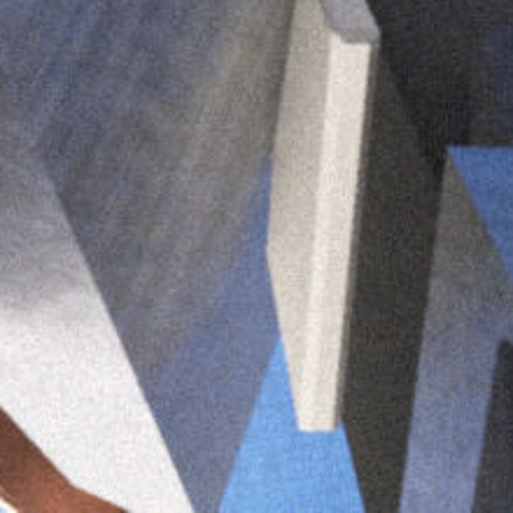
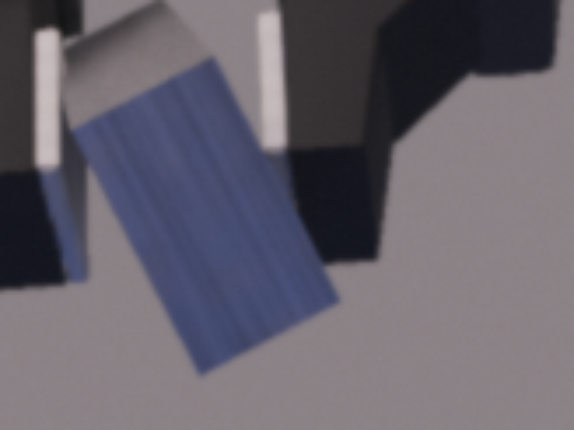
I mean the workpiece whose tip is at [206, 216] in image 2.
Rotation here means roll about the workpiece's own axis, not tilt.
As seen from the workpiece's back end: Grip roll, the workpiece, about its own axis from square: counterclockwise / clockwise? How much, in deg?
clockwise, 23°
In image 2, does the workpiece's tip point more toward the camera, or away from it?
toward
